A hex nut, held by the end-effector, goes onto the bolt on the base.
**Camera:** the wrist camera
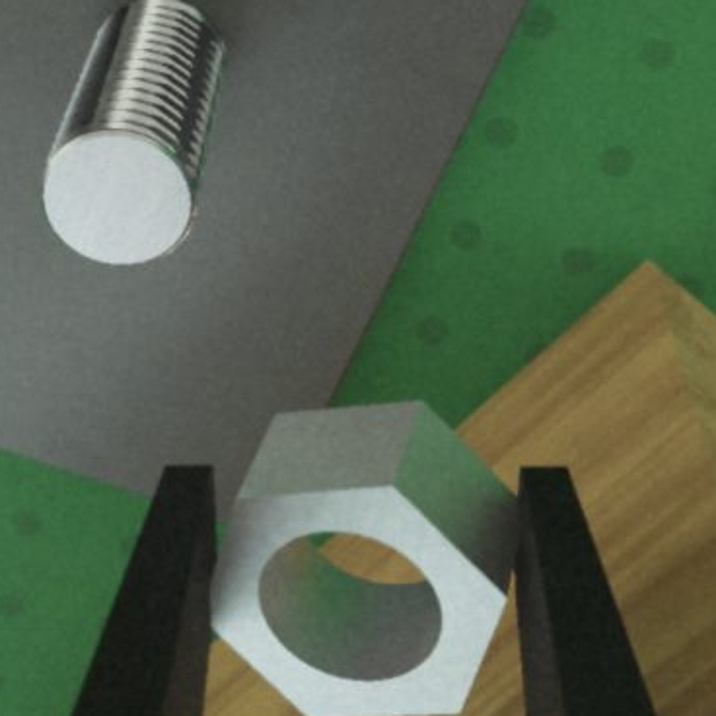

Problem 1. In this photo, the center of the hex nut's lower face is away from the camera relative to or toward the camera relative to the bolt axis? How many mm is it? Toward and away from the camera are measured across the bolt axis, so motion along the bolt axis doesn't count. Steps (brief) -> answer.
Leading end at [381, 514], bolt at [117, 201]
Gap along the axis ≈ 11.5 mm
Pushed straight on, it lands at [381, 420]
Its miss has a component of 187.5 px away from the camera
Scale that way ≈ 10.99 px/mm
Offset = 187.5 / 10.99 = 17.1 mm
Final answer: away, 17.1 mm
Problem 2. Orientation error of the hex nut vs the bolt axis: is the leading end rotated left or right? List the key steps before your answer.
Leading end at [381, 514]
10 mm back along its center line: [350, 605]
If it were straight, that would be at [381, 609]
The difference has a component of 31.5 px left
At about 14.6 px/mm, that's 31.5 / 14.6 = 2.2 mm
Its back end leans asin(2.2 / 10) = 13° that way, so its leading end points right
Final answer: right
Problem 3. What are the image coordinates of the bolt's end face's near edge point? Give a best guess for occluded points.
[122, 132]
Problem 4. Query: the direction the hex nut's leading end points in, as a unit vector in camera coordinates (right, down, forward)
[0.20, -0.41, 0.89]
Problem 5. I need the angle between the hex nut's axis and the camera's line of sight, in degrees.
40 degrees
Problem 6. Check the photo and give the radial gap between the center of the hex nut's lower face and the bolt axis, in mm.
28.1 mm
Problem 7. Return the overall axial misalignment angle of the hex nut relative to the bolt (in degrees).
13 degrees
